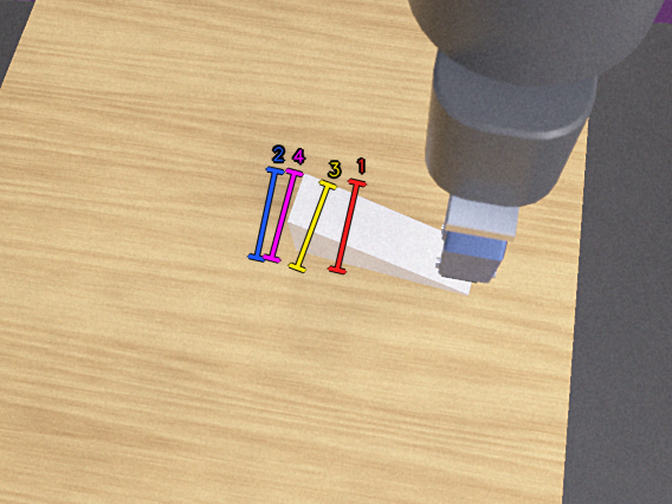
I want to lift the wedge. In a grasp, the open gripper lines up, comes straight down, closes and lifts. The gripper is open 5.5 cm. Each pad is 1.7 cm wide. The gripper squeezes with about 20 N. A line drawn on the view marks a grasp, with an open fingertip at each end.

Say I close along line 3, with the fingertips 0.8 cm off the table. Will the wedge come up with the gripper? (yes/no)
yes
